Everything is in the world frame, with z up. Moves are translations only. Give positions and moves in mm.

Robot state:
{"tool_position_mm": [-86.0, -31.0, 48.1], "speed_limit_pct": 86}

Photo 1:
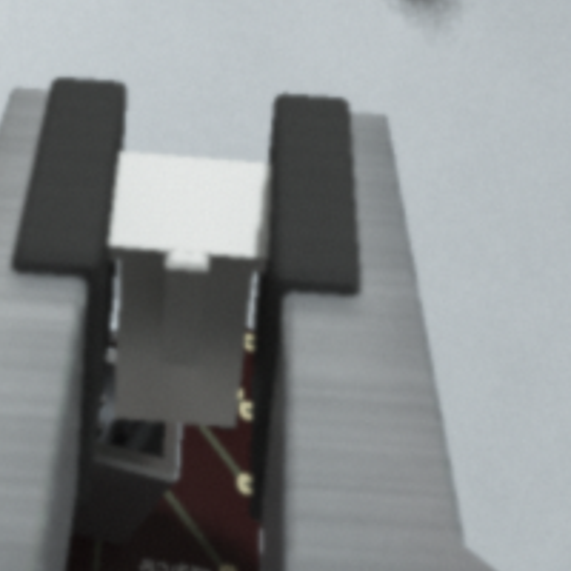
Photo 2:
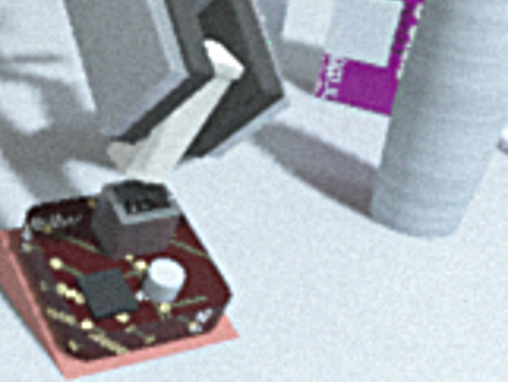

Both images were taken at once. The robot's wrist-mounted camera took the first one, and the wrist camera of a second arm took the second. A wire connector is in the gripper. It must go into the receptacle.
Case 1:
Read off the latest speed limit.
86%

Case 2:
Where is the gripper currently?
[-86.0, -31.0, 48.1]

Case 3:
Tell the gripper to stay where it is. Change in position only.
[0.0, 0.0, 0.0]
